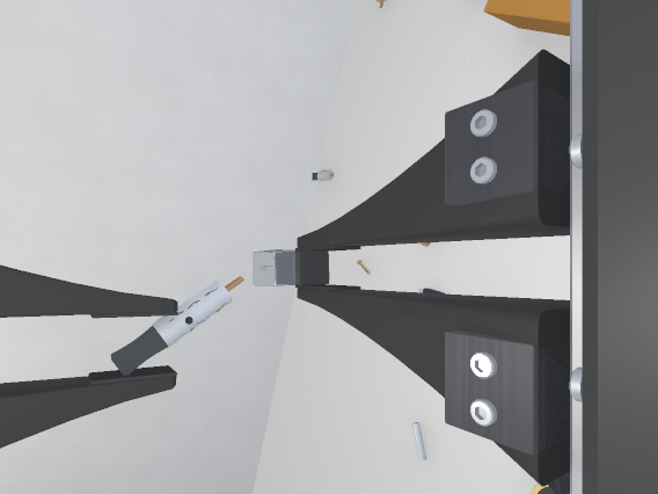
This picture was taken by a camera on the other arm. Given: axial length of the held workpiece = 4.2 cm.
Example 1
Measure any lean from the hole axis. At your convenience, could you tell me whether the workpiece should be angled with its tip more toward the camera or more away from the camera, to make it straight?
Away

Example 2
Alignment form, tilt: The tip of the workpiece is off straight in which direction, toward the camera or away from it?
The tip is off straight by 11° toward the camera.

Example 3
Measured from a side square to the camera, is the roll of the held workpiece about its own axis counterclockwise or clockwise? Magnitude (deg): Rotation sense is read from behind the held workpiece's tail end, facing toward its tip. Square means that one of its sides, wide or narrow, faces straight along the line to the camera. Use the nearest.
Can't tell exactly from this view: probably between 23° clockwise and 18° counterclockwise. I'd look again from closer, or from another side.

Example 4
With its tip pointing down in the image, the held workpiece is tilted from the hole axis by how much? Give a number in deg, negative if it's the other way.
-34

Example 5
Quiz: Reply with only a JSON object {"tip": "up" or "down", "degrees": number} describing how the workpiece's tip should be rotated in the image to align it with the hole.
{"tip": "down", "degrees": 34}

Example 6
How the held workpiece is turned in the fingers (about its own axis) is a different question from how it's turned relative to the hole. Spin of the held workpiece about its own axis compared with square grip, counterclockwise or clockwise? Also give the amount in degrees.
Unclear from this view: somewhere between 21° clockwise and 19° counterclockwise. A closer look or another angle would help.

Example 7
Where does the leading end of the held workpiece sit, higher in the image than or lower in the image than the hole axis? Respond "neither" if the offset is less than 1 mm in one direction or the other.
lower

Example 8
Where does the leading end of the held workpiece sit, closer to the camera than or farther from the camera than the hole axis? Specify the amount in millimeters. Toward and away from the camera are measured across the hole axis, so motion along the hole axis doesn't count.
closer, 1.1 mm

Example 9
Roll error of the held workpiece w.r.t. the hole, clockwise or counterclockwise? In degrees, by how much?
Hard to tell from this view: somewhere between 5° clockwise and 36° counterclockwise. A closer look or another angle would help.
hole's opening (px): (262, 268)
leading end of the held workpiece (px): (241, 278)
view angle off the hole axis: 58°
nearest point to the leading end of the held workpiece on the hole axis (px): (239, 268)
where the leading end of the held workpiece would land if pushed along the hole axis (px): (264, 278)
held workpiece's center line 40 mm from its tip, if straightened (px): (100, 280)
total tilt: 35°
